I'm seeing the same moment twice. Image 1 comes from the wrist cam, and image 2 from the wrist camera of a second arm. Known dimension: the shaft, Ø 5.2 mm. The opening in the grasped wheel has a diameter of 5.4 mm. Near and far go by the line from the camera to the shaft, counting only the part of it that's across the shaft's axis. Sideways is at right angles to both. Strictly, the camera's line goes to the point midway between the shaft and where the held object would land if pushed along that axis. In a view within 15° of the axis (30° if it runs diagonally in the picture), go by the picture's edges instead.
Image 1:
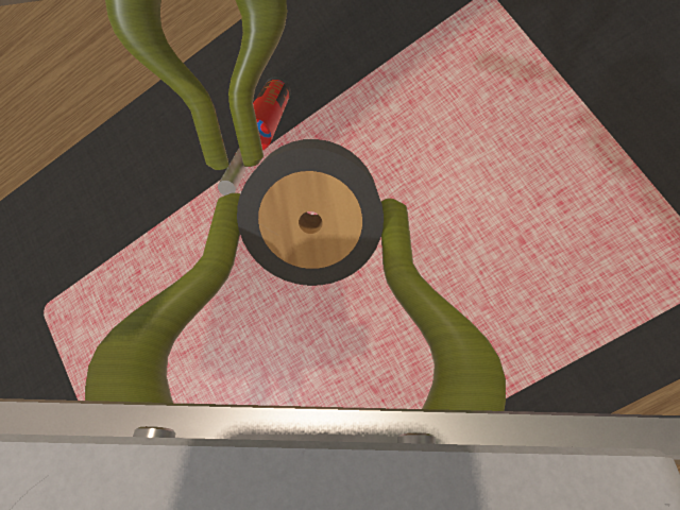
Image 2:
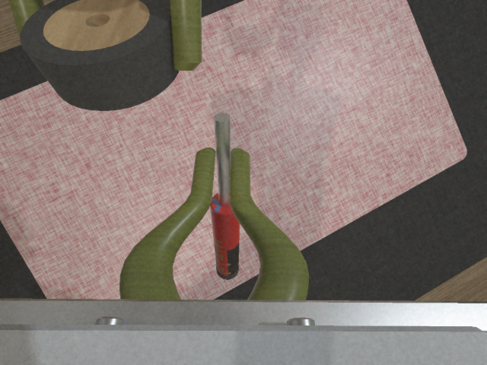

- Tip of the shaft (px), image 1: (226, 188)
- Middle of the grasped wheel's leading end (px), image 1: (313, 204)
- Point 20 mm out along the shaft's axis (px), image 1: (206, 226)
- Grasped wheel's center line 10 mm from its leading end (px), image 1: (311, 218)
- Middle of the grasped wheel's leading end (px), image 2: (120, 69)
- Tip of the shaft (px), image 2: (222, 117)
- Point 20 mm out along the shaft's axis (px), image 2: (219, 49)
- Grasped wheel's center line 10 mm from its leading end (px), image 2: (103, 32)
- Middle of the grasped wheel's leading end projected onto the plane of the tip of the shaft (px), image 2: (134, 115)
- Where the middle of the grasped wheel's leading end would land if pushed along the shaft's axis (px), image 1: (317, 178)

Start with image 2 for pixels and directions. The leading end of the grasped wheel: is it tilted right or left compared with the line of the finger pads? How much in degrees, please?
0°

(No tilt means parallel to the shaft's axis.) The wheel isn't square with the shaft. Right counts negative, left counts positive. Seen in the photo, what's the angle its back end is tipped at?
5°

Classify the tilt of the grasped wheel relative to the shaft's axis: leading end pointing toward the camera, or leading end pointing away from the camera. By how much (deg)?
11° away

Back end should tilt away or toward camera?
away
